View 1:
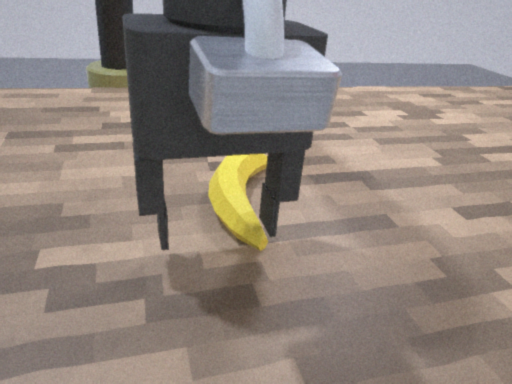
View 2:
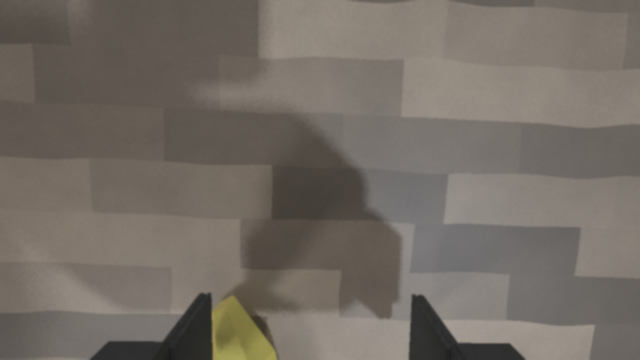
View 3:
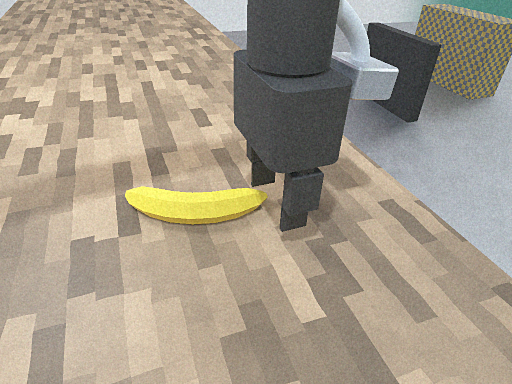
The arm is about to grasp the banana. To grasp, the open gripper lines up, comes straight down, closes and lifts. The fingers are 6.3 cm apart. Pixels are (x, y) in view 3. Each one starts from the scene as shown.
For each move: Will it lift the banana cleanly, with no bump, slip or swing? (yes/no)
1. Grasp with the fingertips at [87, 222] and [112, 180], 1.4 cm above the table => no
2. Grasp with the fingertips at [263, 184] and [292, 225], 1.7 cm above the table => no
